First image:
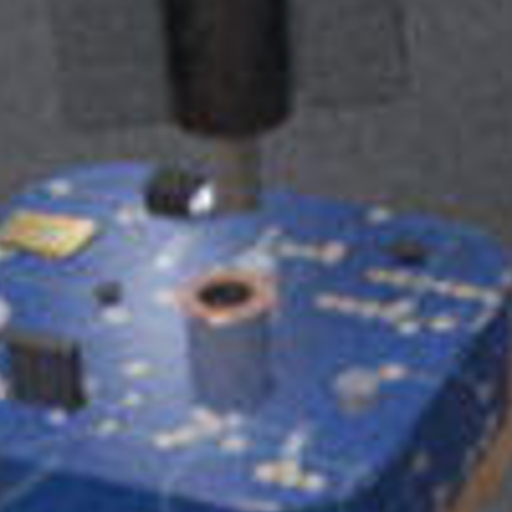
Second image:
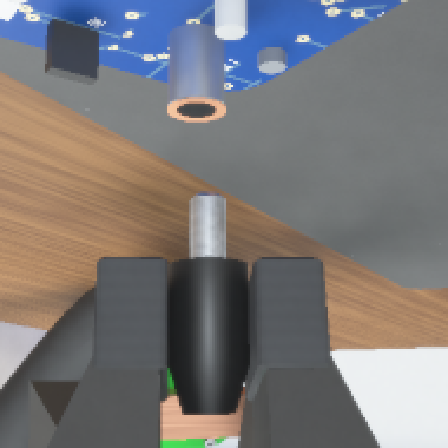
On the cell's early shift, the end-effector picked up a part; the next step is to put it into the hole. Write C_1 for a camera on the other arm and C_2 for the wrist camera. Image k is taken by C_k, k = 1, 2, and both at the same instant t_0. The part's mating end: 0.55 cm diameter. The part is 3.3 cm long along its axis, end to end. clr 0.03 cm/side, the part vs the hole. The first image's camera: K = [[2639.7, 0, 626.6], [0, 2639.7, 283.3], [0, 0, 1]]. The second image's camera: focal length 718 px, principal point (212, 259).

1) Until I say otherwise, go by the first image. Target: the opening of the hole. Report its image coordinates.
(225, 295)
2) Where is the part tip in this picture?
(239, 207)
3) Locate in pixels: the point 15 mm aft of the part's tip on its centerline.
(229, 72)
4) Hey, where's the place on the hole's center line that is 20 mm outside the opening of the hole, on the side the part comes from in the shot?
(211, 123)
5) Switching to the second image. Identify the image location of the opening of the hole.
(196, 110)
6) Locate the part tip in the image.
(208, 195)
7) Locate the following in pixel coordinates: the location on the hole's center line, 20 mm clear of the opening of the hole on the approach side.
(197, 237)
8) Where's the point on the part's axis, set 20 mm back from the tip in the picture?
(208, 324)
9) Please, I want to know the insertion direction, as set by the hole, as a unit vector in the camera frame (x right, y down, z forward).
[-0.01, -0.98, 0.19]
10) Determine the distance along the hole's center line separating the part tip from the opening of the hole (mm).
12 mm
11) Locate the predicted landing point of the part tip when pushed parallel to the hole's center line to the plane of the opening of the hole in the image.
(207, 119)
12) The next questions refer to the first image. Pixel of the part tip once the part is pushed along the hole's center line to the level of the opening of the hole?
(247, 312)
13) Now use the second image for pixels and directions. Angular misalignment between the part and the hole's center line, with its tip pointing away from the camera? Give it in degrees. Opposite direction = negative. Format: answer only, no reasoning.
0
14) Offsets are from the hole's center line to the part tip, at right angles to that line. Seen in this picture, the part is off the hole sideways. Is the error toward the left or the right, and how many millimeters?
Toward the right, 2 mm
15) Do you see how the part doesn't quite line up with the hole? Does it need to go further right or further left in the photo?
It needs to go further left.
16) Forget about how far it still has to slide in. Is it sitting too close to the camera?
No
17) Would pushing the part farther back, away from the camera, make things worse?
Yes
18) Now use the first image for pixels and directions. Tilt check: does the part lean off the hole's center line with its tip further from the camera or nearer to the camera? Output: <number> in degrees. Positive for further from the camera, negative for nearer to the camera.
0
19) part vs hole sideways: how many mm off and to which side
2 mm, right
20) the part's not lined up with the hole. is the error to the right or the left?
to the right
